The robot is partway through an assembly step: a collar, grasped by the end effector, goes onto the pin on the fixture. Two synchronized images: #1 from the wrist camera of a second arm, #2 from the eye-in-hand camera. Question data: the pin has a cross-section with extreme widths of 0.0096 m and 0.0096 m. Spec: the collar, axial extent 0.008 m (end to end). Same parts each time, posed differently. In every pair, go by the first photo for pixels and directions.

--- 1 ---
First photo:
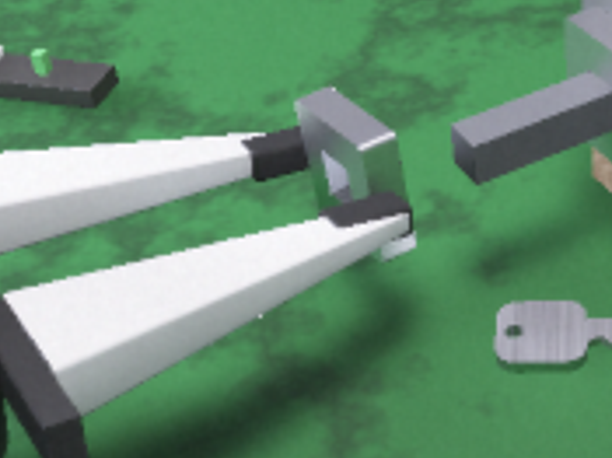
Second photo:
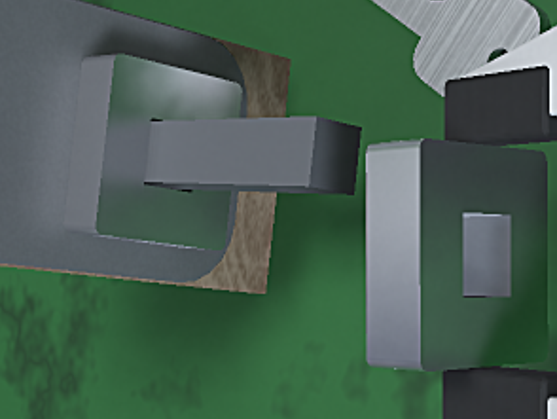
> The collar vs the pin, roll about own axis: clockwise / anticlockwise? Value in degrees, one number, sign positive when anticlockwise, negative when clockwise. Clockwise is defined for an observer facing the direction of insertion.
5
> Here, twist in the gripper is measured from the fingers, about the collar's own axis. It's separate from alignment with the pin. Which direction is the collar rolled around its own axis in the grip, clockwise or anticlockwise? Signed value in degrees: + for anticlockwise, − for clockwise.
0
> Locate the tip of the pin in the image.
(463, 155)
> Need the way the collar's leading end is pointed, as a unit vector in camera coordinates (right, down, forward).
[0.82, -0.42, 0.38]
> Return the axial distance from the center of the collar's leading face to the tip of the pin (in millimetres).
15

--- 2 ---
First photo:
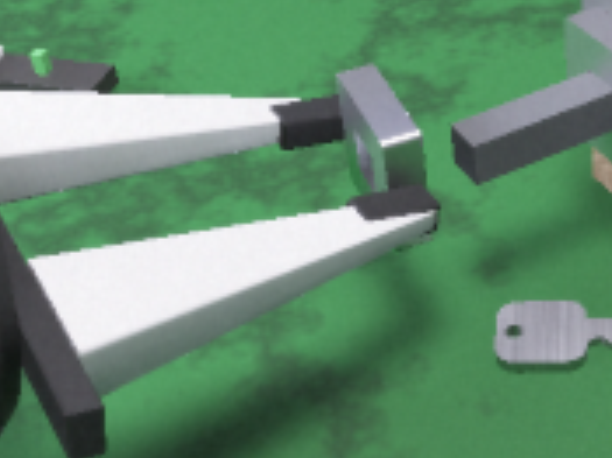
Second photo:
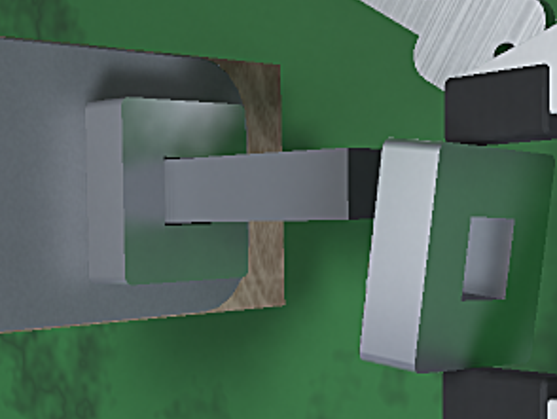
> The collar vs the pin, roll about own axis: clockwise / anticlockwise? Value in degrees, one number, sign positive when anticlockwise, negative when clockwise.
-2
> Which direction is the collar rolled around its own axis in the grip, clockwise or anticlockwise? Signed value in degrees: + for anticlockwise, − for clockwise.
0
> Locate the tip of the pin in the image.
(463, 155)
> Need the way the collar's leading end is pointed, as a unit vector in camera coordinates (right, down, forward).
[0.92, -0.31, 0.26]
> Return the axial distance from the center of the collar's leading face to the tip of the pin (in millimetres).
9

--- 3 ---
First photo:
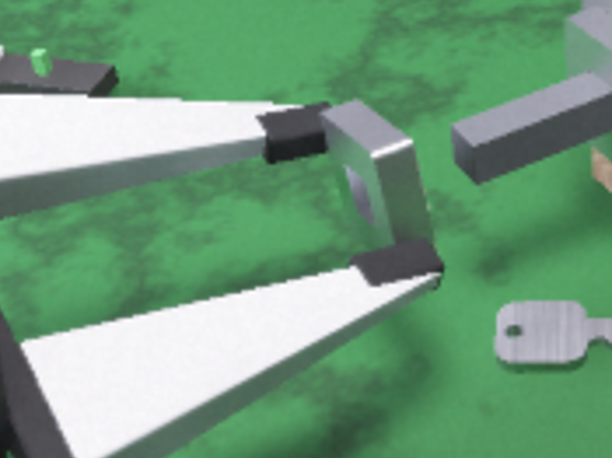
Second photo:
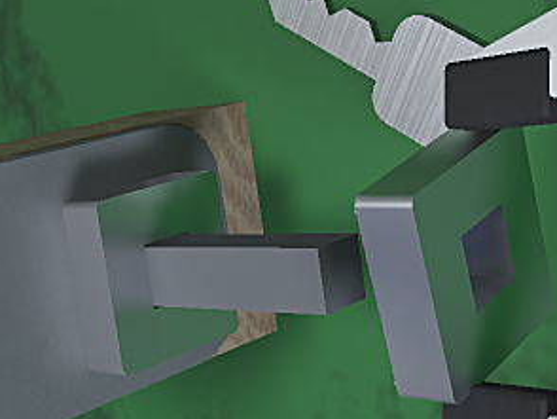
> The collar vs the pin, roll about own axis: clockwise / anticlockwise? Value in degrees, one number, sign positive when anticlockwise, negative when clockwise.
11
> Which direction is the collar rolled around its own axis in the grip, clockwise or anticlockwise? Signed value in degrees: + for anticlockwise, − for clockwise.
25
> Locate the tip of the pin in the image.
(463, 155)
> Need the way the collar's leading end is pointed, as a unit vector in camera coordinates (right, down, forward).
[0.87, -0.37, 0.31]
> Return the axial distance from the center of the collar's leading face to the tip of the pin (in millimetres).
16

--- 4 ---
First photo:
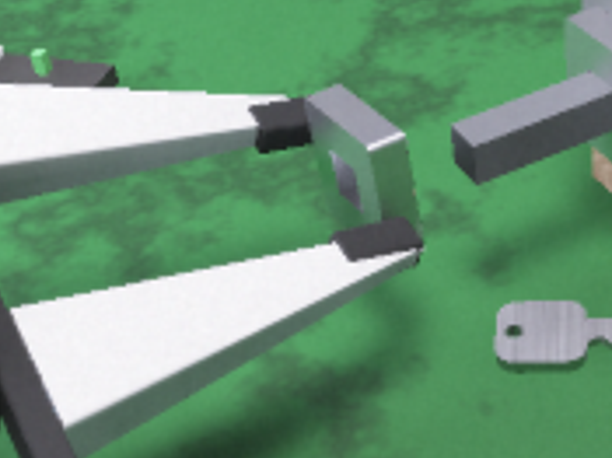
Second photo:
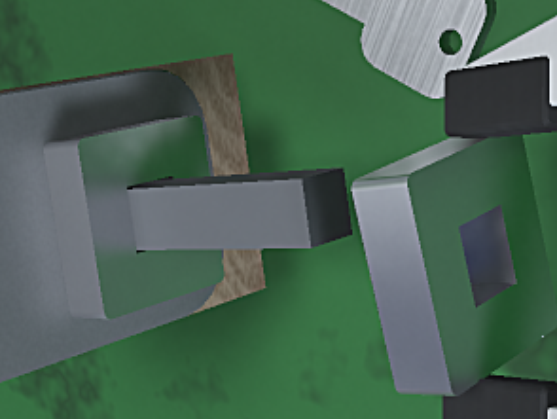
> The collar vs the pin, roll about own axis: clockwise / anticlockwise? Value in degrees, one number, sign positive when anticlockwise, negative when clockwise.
5
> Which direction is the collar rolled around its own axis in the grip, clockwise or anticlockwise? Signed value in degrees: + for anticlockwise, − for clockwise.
17
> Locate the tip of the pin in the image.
(463, 155)
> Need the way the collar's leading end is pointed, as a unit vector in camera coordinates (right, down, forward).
[0.84, -0.41, 0.37]
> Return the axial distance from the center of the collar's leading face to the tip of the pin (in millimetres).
15
